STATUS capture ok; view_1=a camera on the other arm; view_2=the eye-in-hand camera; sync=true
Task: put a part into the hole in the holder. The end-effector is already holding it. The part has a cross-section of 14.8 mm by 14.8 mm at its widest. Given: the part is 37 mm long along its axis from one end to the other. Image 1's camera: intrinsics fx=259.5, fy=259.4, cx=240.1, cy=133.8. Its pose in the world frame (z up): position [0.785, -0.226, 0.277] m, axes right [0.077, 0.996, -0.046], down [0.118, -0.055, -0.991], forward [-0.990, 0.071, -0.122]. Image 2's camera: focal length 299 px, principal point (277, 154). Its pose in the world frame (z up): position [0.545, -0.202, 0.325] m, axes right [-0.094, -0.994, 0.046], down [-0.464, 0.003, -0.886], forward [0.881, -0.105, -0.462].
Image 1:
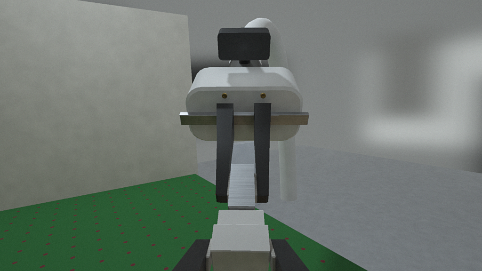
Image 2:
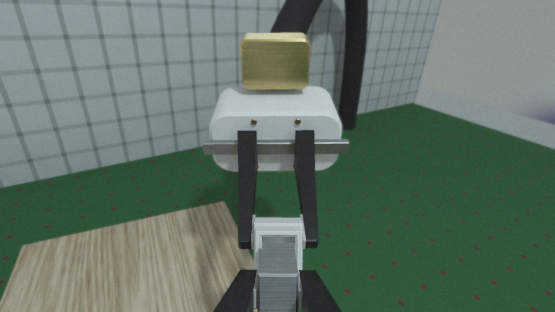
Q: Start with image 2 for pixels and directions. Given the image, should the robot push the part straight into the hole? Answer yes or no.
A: Yes. It's lined up and straight, so push it straight in.
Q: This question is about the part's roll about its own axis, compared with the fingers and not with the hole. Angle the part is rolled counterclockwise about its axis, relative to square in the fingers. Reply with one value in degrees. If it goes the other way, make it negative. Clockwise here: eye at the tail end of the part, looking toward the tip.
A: 0
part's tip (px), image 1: (241, 216)
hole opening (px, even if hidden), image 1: (241, 224)
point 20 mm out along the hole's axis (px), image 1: (242, 195)
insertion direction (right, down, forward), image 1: [-0.02, 0.55, -0.83]
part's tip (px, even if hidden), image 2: (278, 257)
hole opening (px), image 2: (278, 254)
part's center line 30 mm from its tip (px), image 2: (277, 286)
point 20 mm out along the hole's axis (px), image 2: (278, 270)
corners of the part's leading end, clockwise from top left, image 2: (264, 244), (291, 244), (291, 271), (264, 271)
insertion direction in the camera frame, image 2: [0.01, -0.02, 1.00]
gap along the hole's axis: 5 mm
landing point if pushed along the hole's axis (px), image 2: (278, 254)
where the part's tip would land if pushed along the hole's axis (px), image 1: (241, 224)
